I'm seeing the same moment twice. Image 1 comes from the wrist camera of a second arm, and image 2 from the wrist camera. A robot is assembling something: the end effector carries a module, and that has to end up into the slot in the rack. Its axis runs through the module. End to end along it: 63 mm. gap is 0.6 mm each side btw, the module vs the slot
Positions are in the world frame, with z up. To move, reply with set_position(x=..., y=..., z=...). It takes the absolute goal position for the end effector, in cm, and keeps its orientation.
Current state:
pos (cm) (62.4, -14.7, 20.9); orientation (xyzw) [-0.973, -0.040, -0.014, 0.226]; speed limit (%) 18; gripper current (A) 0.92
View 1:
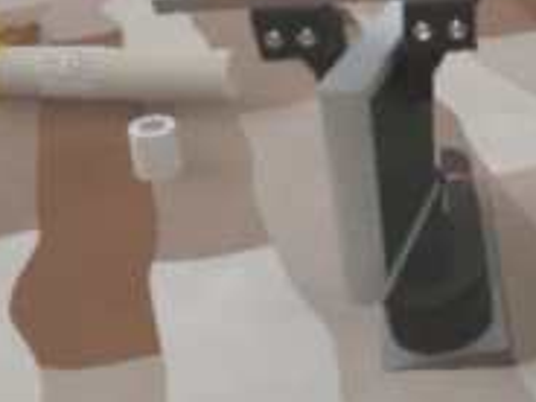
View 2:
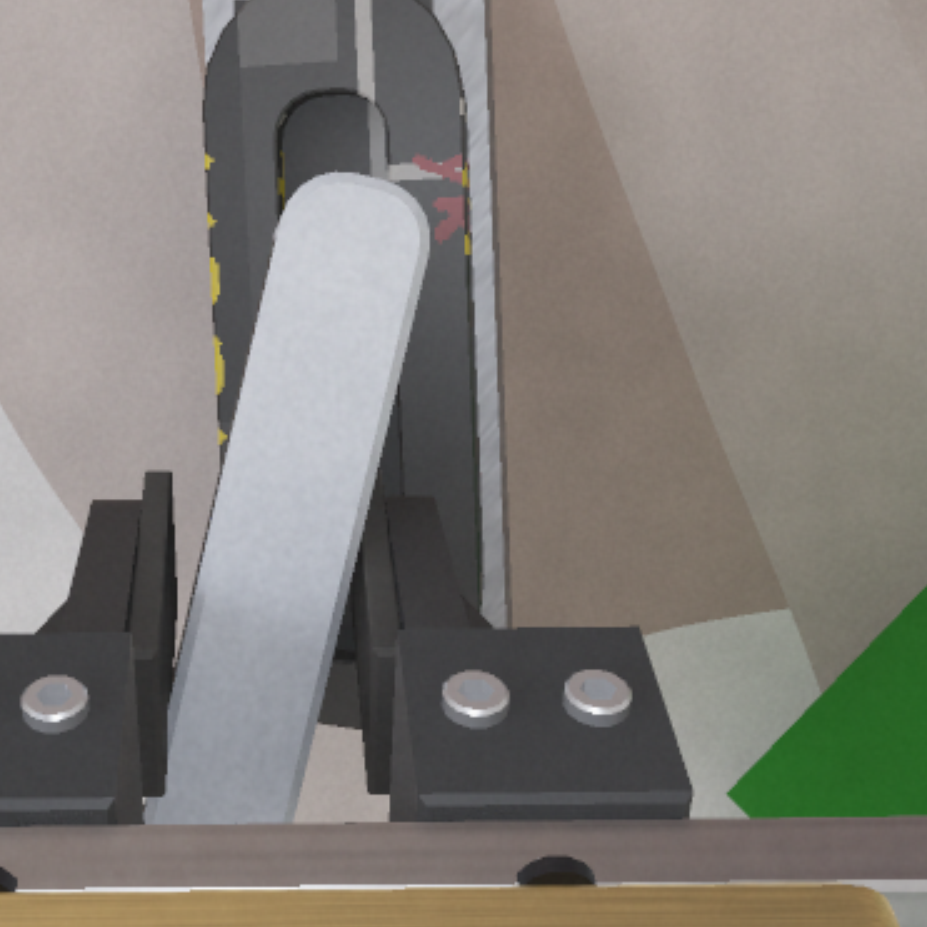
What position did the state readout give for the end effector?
(62.4, -14.7, 20.9)
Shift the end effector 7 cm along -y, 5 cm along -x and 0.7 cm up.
set_position(x=57.4, y=-21.7, z=21.6)
